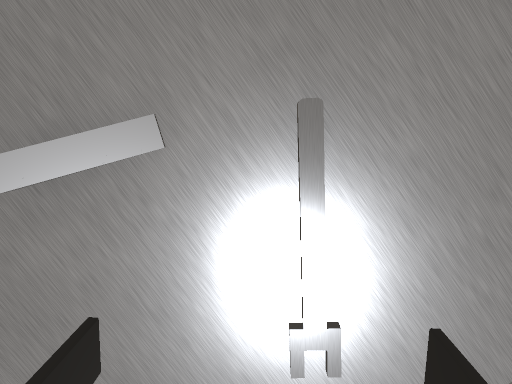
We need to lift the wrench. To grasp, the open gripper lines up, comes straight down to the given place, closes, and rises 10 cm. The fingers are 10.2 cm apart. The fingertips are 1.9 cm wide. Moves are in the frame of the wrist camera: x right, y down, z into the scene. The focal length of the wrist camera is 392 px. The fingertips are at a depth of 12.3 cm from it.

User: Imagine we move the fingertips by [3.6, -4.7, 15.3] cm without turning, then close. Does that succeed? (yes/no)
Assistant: yes

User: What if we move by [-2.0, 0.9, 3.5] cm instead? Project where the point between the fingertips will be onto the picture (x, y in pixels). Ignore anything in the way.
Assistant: [210, 337]

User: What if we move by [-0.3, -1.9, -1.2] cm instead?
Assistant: [251, 301]

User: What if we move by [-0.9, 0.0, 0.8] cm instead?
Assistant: [233, 340]

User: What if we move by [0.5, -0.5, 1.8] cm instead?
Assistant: [275, 317]
